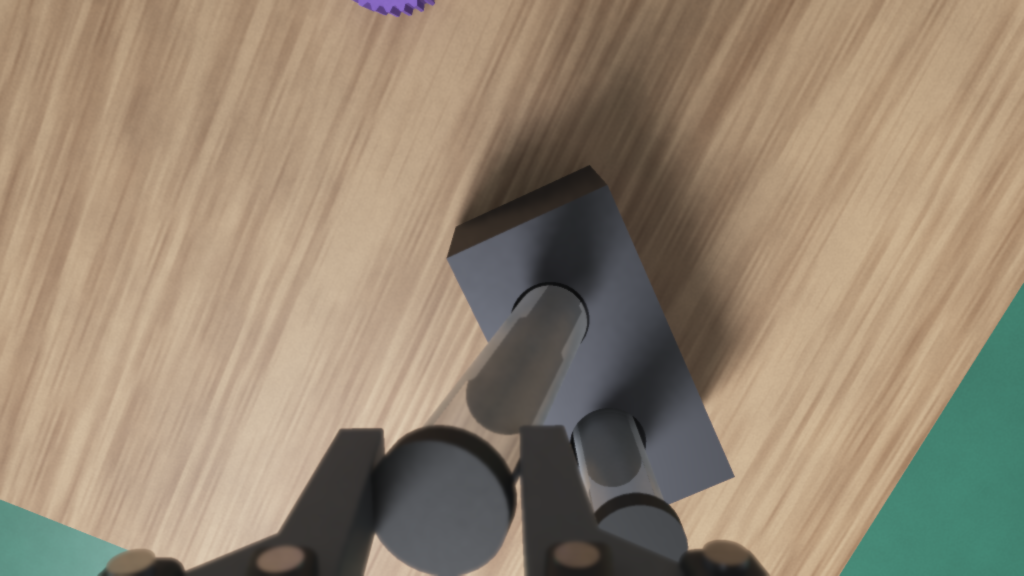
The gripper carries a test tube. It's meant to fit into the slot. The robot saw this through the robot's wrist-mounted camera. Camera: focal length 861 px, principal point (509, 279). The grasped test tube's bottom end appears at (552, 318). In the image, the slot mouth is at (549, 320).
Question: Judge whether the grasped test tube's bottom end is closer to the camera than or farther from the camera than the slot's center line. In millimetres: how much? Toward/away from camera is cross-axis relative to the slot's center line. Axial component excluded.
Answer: Closer, 3.4 mm
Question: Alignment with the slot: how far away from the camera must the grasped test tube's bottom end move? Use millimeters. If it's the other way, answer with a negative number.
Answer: 3.4
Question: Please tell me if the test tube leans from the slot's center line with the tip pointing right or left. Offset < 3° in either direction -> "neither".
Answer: Right
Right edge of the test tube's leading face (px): (583, 314)
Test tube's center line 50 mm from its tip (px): (501, 401)
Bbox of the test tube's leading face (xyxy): [520, 287, 583, 349]
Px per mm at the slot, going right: 4.2
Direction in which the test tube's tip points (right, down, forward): [0.22, -0.24, 0.95]
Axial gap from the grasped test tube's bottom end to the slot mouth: 10.5 mm
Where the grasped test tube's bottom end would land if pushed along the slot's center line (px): (549, 306)
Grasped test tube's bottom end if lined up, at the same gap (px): (552, 333)
